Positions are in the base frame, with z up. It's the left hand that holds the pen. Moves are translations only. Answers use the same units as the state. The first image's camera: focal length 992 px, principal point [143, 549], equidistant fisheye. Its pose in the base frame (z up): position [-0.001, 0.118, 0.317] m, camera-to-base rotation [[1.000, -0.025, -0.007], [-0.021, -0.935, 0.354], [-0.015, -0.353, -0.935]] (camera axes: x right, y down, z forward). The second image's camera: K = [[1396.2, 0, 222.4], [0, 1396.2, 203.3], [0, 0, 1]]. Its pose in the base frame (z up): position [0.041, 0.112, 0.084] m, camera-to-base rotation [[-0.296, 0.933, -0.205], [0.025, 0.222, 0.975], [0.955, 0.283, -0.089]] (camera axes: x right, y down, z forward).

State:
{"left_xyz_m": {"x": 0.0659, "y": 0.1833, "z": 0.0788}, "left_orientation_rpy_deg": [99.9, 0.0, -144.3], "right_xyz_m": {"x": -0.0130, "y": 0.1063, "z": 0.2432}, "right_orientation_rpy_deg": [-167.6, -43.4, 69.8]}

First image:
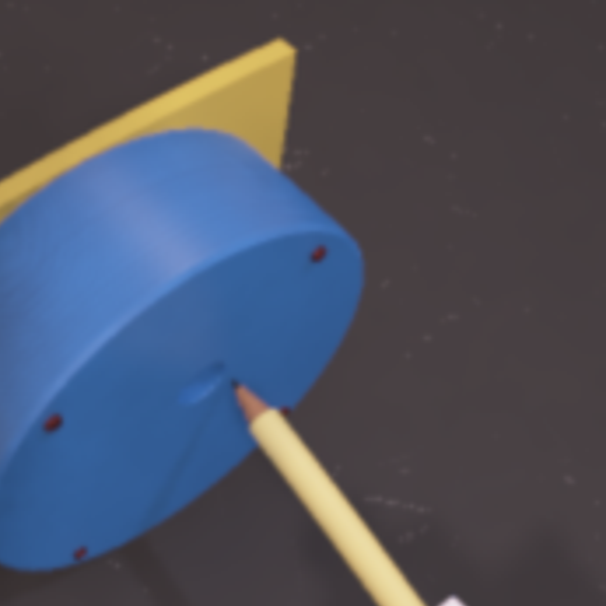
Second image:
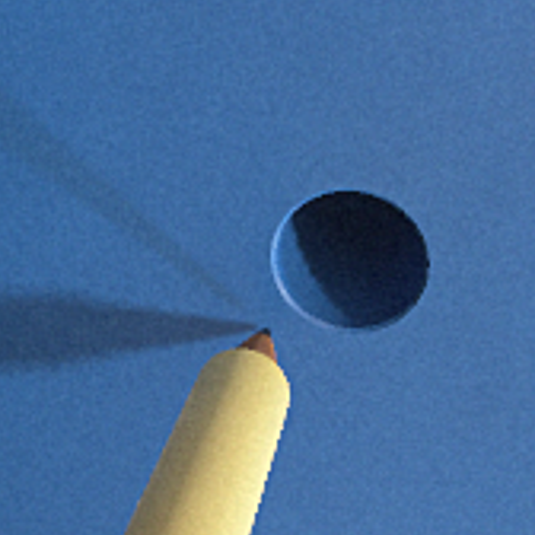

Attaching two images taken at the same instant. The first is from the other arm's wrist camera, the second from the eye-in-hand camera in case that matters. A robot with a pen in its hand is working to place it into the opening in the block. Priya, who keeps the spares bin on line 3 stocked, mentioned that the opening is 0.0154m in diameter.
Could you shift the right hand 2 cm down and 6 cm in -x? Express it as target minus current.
{"x": -0.0600, "y": 0.0000, "z": -0.0200}

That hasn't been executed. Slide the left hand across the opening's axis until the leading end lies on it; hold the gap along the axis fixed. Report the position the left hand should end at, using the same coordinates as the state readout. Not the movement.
{"x": 0.0579, "y": 0.1776, "z": 0.0851}
